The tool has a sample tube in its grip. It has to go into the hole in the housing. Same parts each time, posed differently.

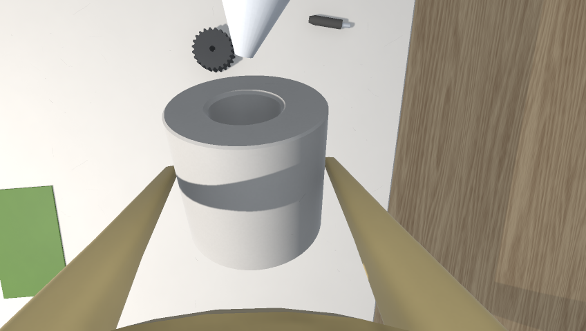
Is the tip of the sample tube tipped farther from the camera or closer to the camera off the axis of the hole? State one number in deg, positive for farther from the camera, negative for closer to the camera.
-6
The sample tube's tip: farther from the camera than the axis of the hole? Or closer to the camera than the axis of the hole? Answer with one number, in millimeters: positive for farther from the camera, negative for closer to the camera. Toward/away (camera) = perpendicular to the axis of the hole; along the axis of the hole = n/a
+6.2
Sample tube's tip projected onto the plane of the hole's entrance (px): [247, 98]

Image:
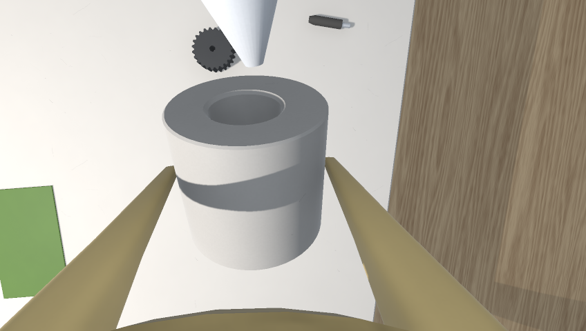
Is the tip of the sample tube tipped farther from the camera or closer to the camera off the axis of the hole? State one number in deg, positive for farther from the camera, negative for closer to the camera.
-3
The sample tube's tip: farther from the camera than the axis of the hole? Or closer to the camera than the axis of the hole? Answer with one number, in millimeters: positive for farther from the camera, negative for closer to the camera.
+4.0
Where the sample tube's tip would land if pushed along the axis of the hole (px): [256, 100]

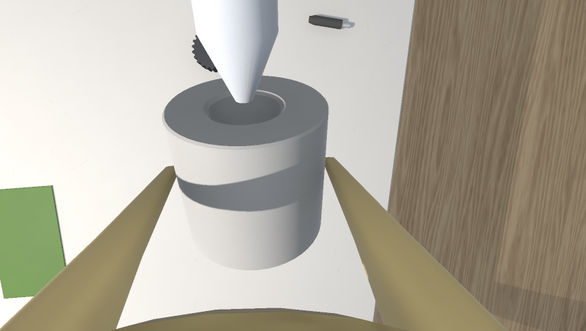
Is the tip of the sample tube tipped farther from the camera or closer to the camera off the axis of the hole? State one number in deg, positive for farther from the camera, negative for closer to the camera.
0
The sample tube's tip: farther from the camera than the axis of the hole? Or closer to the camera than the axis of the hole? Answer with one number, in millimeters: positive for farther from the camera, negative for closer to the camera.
0.0
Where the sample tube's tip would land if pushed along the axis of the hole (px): [244, 105]

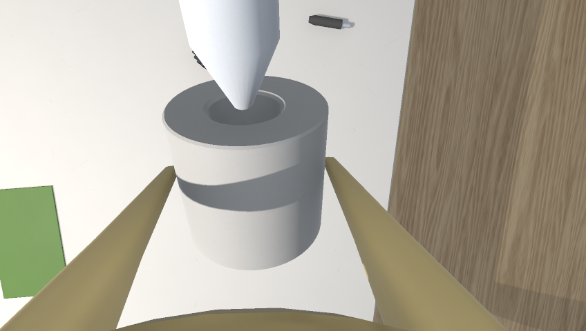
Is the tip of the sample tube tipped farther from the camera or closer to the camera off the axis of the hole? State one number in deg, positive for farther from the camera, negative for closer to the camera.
+11
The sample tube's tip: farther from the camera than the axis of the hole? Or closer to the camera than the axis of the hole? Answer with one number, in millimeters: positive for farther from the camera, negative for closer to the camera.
-8.3
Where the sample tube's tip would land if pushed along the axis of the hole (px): [244, 116]
